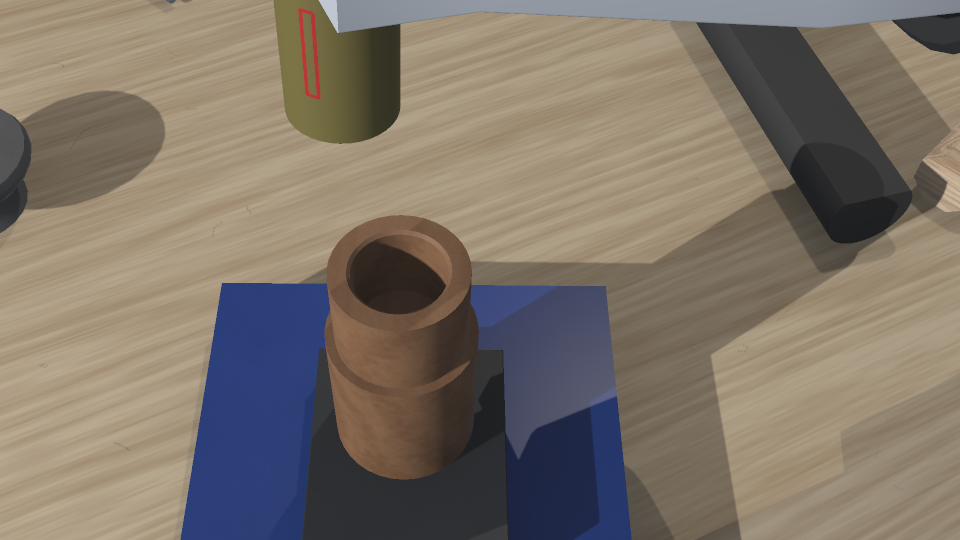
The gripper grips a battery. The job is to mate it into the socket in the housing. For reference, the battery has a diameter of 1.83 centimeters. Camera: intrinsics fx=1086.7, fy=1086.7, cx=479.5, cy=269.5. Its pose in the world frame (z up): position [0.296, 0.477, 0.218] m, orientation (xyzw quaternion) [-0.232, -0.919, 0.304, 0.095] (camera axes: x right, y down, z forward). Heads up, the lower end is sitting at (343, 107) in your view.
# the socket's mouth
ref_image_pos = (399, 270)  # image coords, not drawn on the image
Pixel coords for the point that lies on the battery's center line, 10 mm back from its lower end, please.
(340, 56)

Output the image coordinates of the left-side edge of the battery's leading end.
(285, 108)

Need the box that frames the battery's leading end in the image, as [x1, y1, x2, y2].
[285, 71, 400, 145]

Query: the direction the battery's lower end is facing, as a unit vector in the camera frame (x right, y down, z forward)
[-0.05, 0.66, 0.75]

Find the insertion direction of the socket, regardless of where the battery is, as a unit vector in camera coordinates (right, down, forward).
[-0.03, 0.60, 0.80]

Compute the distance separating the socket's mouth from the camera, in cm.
21.2 cm

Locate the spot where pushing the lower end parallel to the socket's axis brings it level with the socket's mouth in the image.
(359, 277)

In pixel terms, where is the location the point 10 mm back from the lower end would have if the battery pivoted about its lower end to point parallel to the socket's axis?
(338, 59)

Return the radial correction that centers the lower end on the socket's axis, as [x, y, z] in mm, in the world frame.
[-7.6, 2.1, 0.0]

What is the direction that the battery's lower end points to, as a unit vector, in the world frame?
[0.06, 0.06, -1.00]

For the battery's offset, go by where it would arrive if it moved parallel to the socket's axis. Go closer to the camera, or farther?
Farther.

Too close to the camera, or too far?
Too close.

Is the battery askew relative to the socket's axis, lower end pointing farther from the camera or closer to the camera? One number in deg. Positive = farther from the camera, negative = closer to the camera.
-4

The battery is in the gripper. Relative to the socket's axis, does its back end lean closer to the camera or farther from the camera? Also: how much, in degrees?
4 degrees farther

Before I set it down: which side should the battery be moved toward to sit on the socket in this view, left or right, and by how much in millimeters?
Right, 7.8 millimeters

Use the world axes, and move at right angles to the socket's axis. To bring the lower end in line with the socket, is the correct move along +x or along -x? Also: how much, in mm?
7.6 mm -x

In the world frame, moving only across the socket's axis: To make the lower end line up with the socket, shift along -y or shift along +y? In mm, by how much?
2.1 mm +y
